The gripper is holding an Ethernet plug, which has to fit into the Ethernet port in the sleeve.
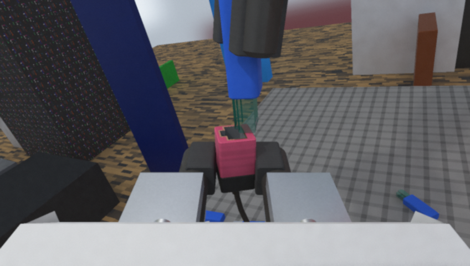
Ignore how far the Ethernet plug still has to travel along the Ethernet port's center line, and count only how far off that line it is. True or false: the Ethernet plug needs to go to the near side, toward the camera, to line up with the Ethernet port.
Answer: True
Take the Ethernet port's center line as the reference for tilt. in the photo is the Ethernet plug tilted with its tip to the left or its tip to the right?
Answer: right
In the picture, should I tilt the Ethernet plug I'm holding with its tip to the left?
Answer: Yes
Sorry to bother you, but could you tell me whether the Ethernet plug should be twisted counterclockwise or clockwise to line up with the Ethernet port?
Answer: Counterclockwise
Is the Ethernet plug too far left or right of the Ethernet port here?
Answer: right
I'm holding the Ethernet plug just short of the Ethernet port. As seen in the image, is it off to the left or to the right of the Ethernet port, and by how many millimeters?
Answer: To the right, 6 mm
